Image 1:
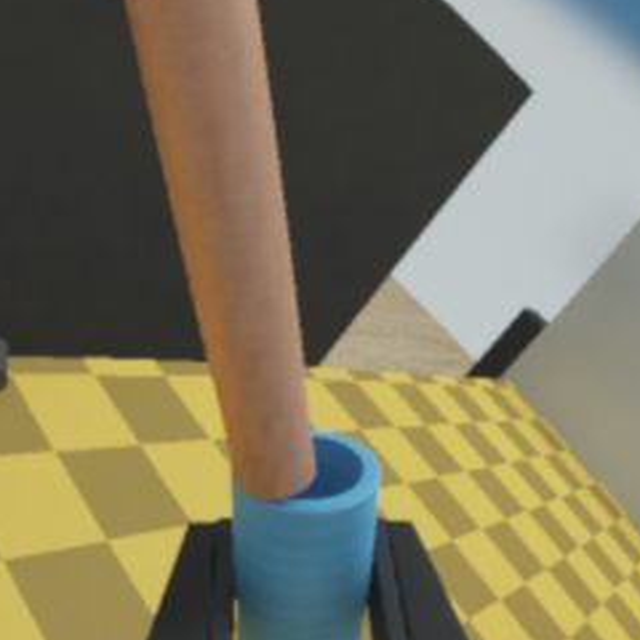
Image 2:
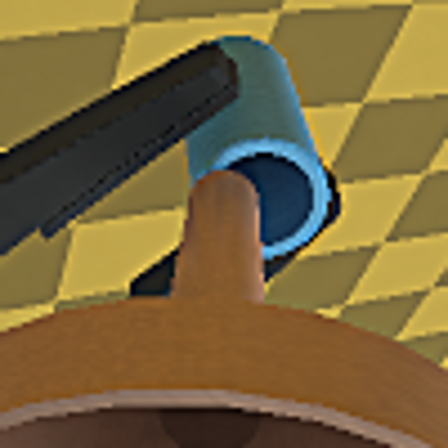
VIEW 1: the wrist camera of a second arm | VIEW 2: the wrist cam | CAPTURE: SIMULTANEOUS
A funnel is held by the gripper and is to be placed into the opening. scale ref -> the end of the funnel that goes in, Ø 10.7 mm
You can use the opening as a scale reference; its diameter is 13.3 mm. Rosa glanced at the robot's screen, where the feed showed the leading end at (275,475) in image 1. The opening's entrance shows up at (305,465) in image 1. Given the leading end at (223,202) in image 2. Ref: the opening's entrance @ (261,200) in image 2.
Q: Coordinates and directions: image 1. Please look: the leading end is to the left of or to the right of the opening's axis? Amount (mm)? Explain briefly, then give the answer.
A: Leading end at (275,475), opening at (305,465)
Gap along the axis ≈ 1.1 mm
Pushed straight in, it lands at (275,483)
Its miss has a component of 29.3 px to the left
Scale that way ≈ 9.06 px/mm
Offset = 29.3 / 9.06 = 3.2 mm
=> left, 3.2 mm
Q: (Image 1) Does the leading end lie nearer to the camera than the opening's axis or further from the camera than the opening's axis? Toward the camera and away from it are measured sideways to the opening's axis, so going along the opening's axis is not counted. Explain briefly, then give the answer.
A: Image 1: leading end at (275,475), opening at (305,465)
Image 2: leading end at (223,202), opening at (261,200)
Let g be the gap along the axis, d the offset away from image 1's camera, and s the offset to the right in image 1
s ≈ -3.2 mm
In image 1 it looks -1.1 mm out along the axis: 0.84 g + 0.55 d + 0.01 s = -1.1
In image 2 it looks -4.6 mm across the axis (right is positive): 0.91 d + 0.4 s = -4.6
Solving: g = 1.1 mm, d = -3.6 mm
=> nearer
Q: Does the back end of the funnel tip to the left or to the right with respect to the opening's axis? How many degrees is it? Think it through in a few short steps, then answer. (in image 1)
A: Leading end at (275,475)
30 mm back along its center line: (227,200)
If it were straight, that would be at (276,196)
The difference has a component of 49.1 px to the left
At about 11.24 px/mm, that's 49.1 / 11.24 = 4.4 mm
Its back end leans asin(4.4 / 30) = 8° that way, so its leading end points to the right
=> left, 8°
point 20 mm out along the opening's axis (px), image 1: (310,297)
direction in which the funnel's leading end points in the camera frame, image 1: [0.15, 0.81, 0.57]
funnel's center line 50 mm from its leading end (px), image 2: (210,413)
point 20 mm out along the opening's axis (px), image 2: (280,284)
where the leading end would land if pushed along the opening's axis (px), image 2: (222,198)
